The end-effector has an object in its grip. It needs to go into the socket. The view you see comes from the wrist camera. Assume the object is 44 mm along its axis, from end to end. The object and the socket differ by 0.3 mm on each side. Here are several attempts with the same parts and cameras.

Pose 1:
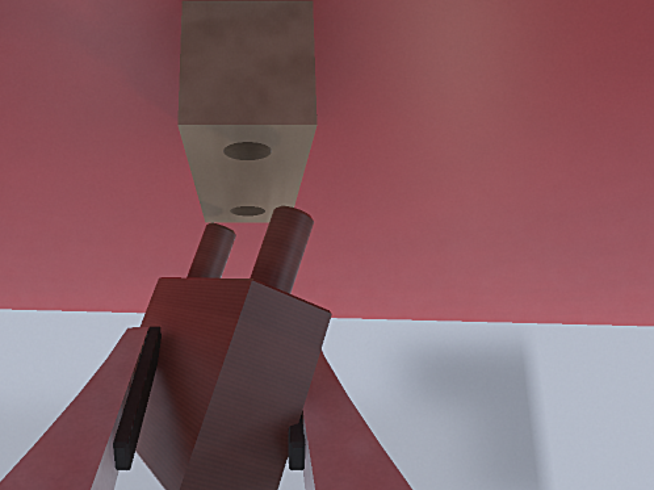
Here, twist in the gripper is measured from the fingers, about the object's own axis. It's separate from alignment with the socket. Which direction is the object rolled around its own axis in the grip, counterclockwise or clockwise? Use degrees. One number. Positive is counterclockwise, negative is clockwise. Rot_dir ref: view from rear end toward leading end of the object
-25

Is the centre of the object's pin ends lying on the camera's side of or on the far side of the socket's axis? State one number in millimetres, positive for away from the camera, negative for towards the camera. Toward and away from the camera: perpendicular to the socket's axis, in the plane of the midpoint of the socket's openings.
6

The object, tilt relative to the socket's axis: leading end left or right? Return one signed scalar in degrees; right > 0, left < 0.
19

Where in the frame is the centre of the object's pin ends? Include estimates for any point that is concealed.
[253, 221]

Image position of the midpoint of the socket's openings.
[247, 186]

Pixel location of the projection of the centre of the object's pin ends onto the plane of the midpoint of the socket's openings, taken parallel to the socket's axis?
[253, 196]

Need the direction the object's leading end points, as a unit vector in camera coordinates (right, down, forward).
[0.33, -0.92, 0.23]

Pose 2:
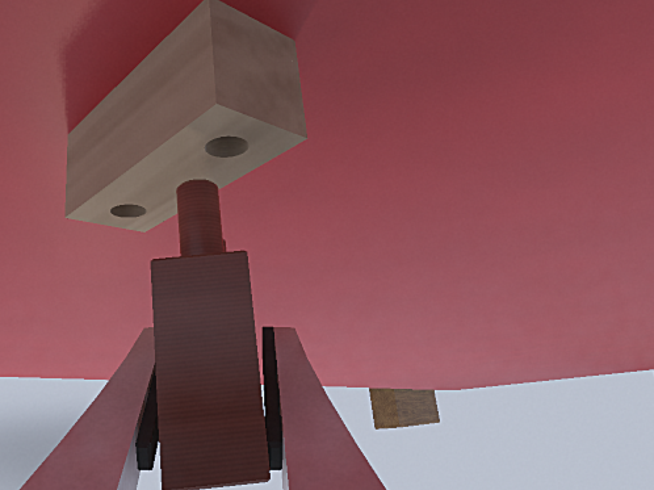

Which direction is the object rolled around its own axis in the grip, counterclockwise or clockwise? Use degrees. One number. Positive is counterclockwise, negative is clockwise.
0

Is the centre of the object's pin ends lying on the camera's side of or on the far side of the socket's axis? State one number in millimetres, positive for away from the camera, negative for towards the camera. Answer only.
5

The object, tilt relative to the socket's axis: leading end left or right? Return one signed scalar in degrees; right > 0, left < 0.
-1

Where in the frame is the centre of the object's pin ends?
[204, 216]

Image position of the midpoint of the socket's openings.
[172, 182]

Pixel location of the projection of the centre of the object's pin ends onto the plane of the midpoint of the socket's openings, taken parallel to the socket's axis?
[202, 191]

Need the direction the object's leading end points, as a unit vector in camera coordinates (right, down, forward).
[-0.10, -0.95, 0.30]

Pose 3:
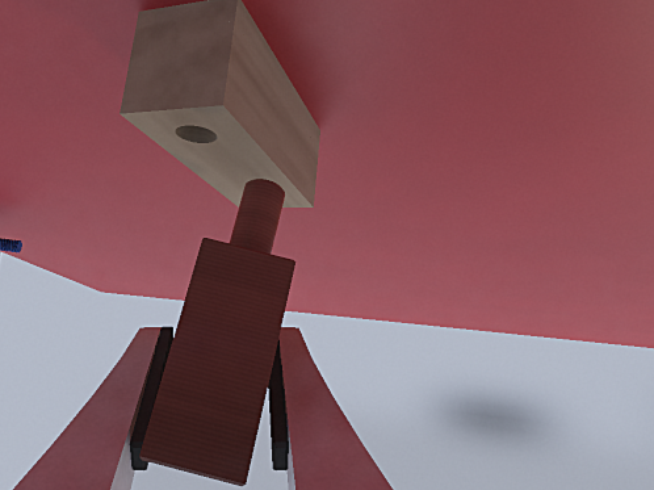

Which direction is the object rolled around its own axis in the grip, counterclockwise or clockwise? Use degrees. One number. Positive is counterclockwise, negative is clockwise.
-4

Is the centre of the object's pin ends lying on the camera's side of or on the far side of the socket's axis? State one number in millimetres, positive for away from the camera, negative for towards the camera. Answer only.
-1

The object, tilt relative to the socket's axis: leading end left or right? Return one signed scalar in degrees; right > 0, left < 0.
8

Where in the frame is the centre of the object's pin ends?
[258, 220]

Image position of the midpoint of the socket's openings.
[233, 168]

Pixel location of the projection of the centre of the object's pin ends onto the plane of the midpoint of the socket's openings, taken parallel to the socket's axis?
[263, 170]

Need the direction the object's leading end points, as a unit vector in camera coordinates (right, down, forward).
[0.24, -0.91, 0.34]

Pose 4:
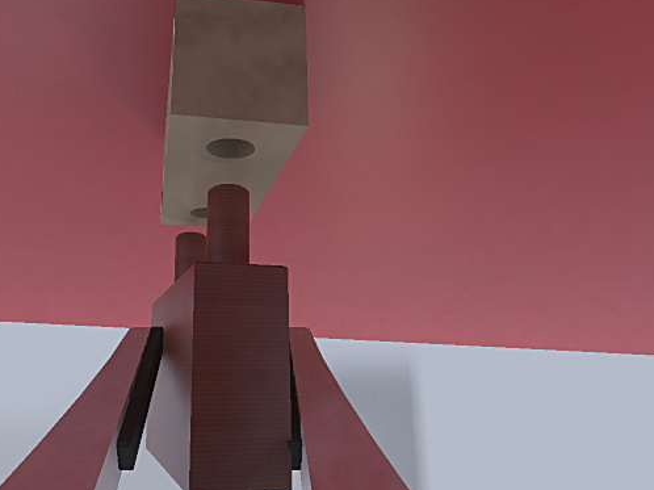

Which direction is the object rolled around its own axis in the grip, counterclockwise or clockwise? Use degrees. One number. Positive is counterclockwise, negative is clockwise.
-16

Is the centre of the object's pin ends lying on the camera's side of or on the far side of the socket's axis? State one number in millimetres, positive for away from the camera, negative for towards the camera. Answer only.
8

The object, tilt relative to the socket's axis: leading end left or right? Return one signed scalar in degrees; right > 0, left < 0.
0

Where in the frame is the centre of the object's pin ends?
[207, 215]

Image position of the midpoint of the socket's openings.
[217, 186]

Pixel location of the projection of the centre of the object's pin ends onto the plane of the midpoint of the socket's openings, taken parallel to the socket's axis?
[207, 199]

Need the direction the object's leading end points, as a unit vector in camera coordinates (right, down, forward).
[0.00, -0.97, 0.26]

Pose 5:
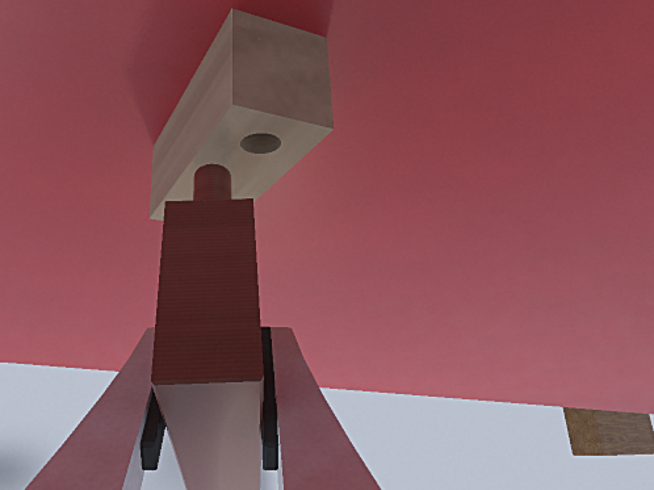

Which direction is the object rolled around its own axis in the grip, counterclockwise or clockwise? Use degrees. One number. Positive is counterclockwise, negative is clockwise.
0

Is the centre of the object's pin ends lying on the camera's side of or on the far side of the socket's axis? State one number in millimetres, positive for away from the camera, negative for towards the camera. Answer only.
5

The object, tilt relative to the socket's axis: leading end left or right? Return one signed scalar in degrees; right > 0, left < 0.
-1

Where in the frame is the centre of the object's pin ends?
[217, 231]

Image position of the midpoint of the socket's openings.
[226, 180]

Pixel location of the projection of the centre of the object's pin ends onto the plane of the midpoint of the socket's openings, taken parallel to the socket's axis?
[217, 190]

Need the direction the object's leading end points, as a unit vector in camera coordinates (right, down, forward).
[-0.04, -0.76, 0.65]

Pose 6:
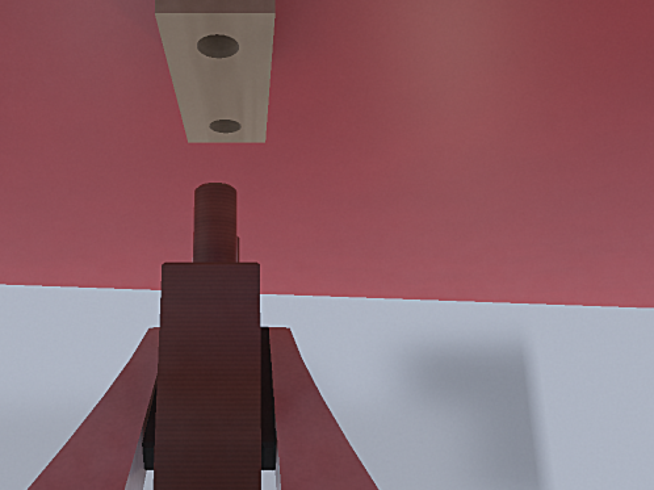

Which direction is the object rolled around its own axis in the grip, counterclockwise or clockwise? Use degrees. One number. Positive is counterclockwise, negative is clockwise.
0

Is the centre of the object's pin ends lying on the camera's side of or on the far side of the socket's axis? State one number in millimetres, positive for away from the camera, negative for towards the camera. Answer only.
0

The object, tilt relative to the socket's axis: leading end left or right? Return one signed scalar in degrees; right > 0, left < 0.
0

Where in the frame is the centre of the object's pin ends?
[220, 215]

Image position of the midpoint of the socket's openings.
[222, 92]

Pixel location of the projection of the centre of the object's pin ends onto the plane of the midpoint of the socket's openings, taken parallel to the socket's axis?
[222, 92]

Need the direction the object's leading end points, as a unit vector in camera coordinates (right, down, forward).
[0.00, -0.97, 0.26]

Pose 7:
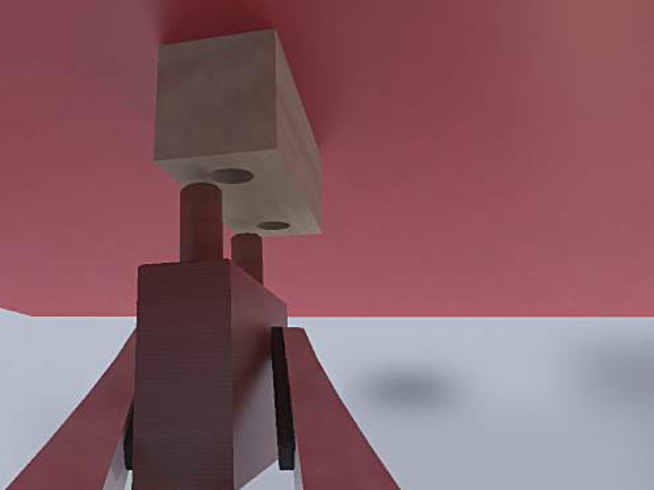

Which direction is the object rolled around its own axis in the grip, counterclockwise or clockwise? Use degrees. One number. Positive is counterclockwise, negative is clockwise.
13

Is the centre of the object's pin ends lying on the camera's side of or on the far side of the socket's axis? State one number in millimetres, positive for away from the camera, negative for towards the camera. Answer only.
1

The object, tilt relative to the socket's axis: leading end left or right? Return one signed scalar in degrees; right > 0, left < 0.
-1

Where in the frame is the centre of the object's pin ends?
[227, 215]

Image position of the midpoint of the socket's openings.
[255, 204]

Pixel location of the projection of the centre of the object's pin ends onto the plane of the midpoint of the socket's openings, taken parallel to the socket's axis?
[227, 206]

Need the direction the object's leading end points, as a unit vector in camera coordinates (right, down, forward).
[-0.02, -0.96, 0.27]

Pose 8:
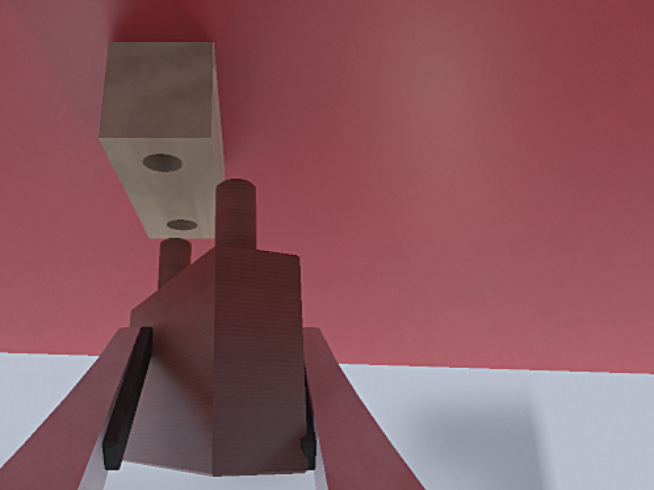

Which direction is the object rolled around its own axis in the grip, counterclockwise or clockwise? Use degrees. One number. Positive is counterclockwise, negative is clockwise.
-25

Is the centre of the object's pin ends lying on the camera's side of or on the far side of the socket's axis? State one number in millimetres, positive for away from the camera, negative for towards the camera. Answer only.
-8

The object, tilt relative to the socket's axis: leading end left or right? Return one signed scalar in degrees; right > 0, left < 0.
0

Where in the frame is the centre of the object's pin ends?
[202, 217]

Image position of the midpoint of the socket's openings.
[173, 198]

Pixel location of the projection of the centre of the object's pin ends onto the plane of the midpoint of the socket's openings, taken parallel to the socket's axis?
[203, 182]

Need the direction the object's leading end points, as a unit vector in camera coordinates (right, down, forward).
[0.00, -0.94, 0.35]
